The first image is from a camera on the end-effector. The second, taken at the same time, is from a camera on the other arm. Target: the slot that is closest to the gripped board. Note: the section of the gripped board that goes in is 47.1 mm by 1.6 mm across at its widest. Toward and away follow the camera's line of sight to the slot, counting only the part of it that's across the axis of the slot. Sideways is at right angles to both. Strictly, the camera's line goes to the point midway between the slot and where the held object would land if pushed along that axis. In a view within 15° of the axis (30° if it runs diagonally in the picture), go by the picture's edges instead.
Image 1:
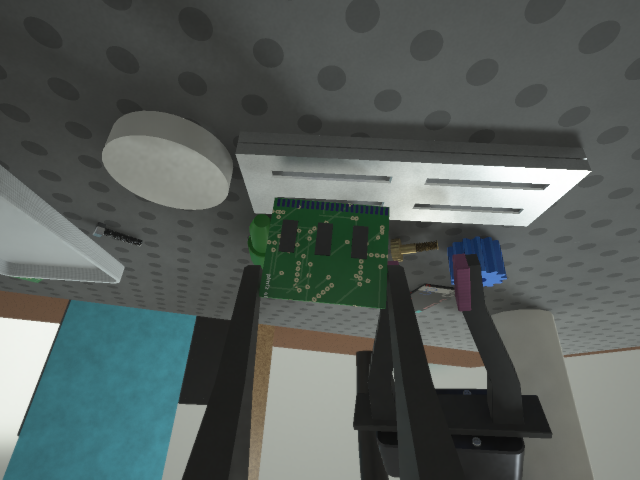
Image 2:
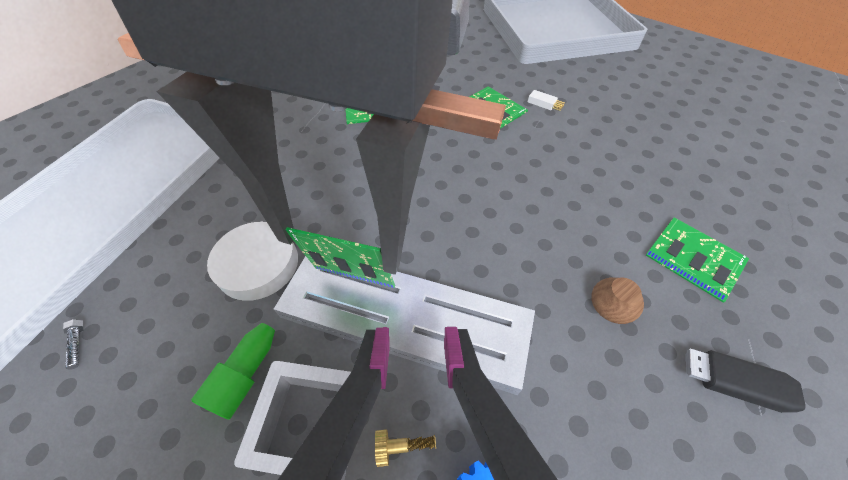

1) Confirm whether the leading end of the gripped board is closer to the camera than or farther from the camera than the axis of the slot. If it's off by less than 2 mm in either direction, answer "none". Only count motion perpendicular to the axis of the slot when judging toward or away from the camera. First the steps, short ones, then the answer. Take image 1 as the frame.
Image 1: leading end at (331,202), slot at (330,177)
Image 2: leading end at (354,276), slot at (359,279)
Let g be the gap along the axis, d the offset away from image 1's camera, and s the offset to the right in image 1
s ≈ 0.8 mm
In image 1 it looks 10.3 mm out along the axis: 0.79 g + 0.61 d = 10.3
In image 2 it looks 1.8 mm out along the axis: 0.51 g - 0.68 d - 0.52 s = 1.8
Solving: g = 9.9 mm, d = 4.1 mm
=> Farther

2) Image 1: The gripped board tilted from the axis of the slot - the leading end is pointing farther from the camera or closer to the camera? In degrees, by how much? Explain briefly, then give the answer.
Leading end at (331,202)
30 mm back along its center line: (324,273)
If it were straight, that would be at (328,270)
The difference has a component of 3.1 px farther from the camera
At about 0.98 px/mm, that's 3.1 / 0.98 = 3.2 mm
Its tail end leans asin(3.2 / 30) = 6° that way, so its leading end points closer to the camera
=> Closer, 6°

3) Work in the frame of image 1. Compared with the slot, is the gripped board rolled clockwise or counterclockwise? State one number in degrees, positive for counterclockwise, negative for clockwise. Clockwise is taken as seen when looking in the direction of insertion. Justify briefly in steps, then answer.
Across its leading end, its midline runs from (276,198) to (388,207)
Matched to the slot, that would run from (275,197) to (387,208)
So it's rolled about 1° counterclockwise
=> 1
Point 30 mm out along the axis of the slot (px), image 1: (328,242)
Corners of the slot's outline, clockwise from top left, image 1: (271,171), (390,177), (389,182), (272,176)
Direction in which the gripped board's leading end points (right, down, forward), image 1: [0.10, -0.94, 0.33]
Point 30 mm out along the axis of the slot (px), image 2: (350,250)
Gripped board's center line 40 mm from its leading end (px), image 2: (332,240)
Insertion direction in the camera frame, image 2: [0.01, 0.58, 0.82]
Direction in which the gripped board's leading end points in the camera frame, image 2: [0.09, 0.50, 0.86]
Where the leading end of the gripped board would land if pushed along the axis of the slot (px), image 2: (357,285)
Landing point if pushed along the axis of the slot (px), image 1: (332,183)

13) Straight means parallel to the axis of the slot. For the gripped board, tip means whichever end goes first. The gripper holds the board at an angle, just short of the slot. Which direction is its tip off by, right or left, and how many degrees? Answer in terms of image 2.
Right, 6 degrees

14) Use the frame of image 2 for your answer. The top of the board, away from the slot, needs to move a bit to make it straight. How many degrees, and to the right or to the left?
6° to the right
